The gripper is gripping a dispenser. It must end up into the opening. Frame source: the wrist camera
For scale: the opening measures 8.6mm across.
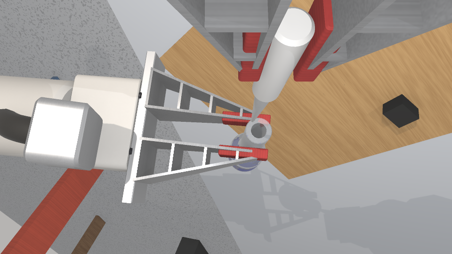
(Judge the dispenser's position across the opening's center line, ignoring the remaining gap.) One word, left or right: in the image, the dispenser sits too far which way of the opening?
left
